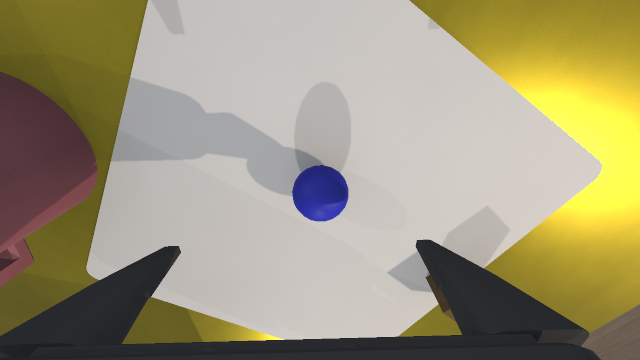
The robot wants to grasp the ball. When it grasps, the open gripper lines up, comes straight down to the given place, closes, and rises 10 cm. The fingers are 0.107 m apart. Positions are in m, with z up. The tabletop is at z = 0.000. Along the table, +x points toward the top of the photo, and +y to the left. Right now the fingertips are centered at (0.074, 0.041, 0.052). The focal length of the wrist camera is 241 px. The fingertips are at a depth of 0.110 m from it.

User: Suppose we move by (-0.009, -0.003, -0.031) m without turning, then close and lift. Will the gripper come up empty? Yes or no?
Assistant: Yes
